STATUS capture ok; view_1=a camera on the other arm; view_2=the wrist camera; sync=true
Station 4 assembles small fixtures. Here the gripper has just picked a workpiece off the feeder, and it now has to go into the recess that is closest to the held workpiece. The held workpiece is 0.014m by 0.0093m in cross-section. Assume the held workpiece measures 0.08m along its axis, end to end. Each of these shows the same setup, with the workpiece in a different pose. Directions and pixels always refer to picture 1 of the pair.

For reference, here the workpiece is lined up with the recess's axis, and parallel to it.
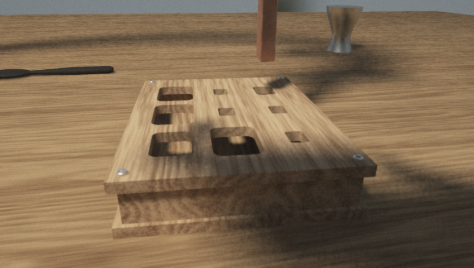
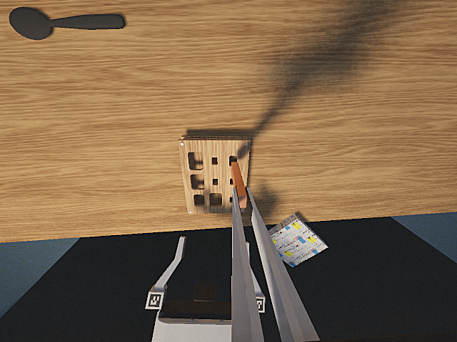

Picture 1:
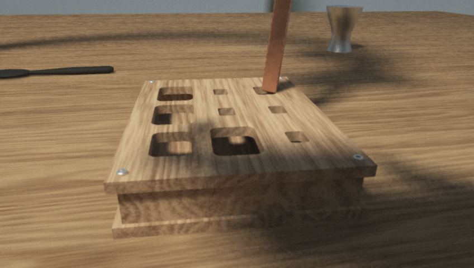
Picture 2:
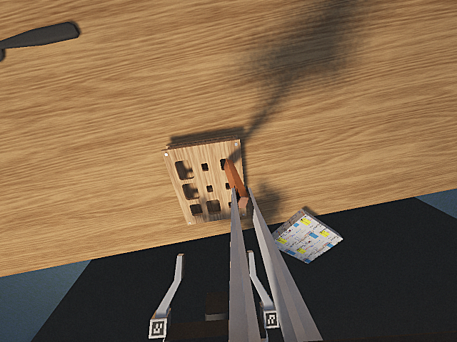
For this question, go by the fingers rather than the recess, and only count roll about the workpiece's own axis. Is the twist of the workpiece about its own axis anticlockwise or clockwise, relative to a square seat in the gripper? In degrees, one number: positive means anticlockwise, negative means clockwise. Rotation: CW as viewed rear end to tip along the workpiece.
-12
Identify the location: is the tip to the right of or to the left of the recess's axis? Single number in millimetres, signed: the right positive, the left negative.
3.6
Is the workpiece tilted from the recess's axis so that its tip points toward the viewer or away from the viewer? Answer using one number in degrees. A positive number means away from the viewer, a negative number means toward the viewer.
3
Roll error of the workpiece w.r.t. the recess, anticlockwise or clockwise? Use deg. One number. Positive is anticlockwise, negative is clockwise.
-20
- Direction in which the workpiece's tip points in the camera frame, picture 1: [-0.11, 0.88, 0.46]

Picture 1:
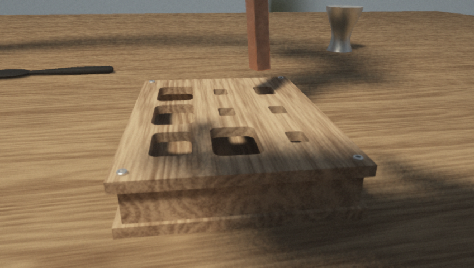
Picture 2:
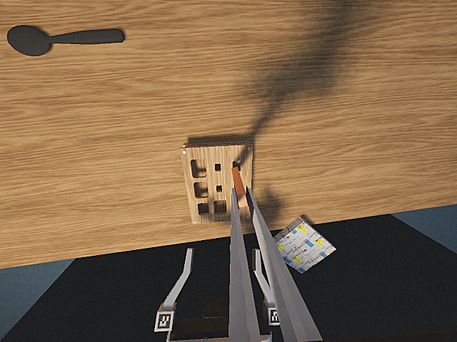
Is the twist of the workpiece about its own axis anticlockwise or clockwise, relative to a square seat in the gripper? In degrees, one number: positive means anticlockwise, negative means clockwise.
13
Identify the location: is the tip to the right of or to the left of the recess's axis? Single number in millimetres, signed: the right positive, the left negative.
-3.4
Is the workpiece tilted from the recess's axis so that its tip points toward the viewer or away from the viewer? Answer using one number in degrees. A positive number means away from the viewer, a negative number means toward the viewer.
-3
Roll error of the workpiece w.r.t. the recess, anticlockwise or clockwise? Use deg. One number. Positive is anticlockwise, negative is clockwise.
11
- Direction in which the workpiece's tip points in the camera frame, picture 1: [0.07, 0.93, 0.36]

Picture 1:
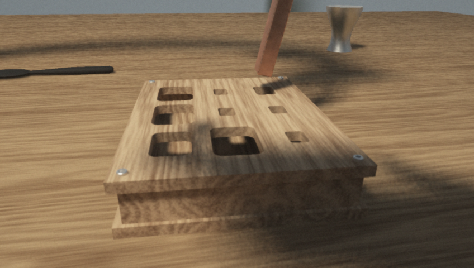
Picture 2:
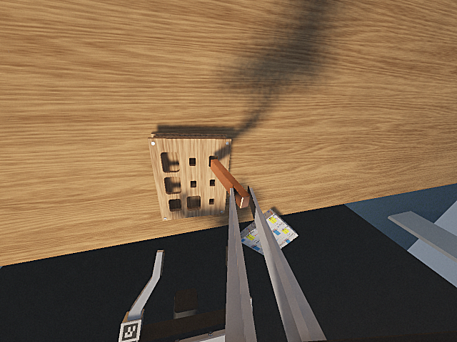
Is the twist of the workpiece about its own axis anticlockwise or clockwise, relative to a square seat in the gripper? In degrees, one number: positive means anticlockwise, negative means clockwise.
-6
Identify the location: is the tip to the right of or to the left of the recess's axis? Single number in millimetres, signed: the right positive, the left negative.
-1.4
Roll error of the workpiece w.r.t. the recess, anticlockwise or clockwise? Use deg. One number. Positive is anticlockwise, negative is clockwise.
-2
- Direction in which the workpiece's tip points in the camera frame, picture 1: [-0.23, 0.88, 0.41]

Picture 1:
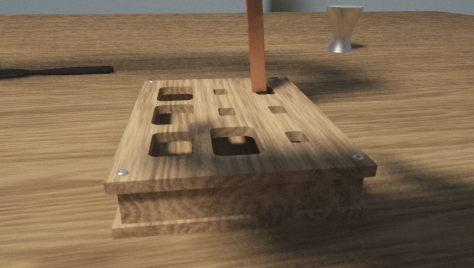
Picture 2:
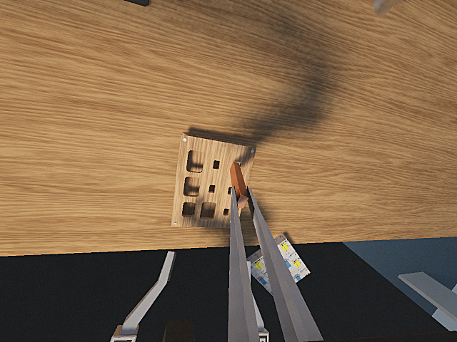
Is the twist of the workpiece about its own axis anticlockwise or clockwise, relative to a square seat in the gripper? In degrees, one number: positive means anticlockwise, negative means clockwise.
-20
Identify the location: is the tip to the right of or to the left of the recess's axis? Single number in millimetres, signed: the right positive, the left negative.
-3.5
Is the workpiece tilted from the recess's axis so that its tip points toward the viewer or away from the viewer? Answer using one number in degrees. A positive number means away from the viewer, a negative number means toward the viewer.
11
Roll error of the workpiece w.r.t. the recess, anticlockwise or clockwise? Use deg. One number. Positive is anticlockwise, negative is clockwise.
-9
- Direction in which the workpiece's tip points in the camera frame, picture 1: [0.09, 0.82, 0.57]
